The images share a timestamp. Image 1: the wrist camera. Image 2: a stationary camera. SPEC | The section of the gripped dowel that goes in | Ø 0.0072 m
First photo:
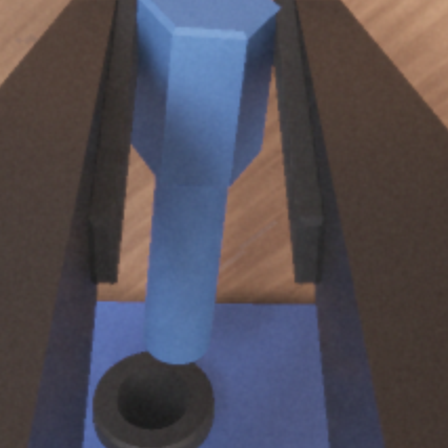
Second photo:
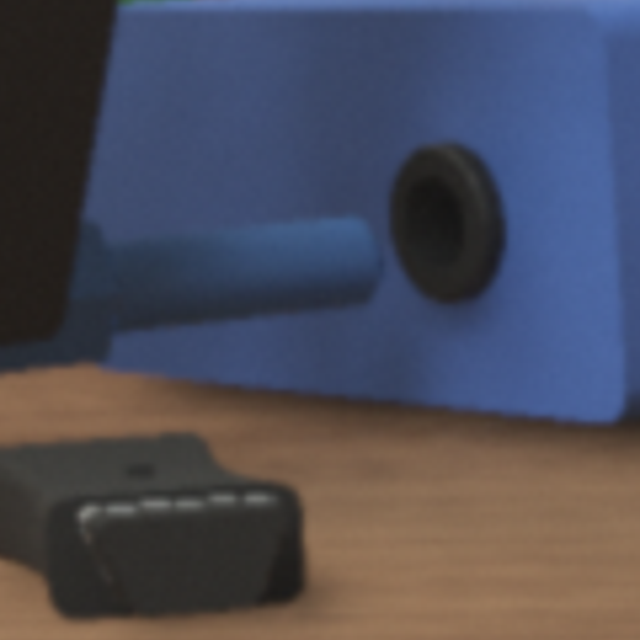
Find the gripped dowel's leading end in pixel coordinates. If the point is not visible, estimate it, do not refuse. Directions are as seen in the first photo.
(176, 342)
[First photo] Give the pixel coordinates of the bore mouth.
(153, 397)
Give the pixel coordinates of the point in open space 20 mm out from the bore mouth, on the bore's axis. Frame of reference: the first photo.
(148, 256)
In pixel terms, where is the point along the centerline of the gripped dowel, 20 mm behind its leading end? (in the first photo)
(190, 198)
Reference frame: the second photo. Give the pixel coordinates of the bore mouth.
(434, 224)
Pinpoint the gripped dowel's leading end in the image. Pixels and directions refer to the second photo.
(366, 260)
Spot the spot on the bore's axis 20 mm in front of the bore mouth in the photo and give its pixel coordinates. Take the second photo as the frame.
(234, 247)
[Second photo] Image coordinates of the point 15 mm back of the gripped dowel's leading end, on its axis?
(206, 277)
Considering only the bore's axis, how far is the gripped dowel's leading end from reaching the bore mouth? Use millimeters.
5.3 mm
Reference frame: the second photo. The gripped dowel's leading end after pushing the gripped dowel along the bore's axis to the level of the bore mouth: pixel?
(418, 254)
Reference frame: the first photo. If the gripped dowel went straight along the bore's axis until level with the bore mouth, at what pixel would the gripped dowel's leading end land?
(176, 377)
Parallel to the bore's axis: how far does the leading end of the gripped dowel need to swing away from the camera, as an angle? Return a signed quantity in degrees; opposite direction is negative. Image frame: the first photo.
0
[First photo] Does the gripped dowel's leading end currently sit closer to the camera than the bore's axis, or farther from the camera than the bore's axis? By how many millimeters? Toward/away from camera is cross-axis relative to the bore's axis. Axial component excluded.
2.3 mm farther
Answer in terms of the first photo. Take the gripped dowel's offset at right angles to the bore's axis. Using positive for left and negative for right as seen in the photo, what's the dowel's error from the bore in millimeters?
-2.6 mm
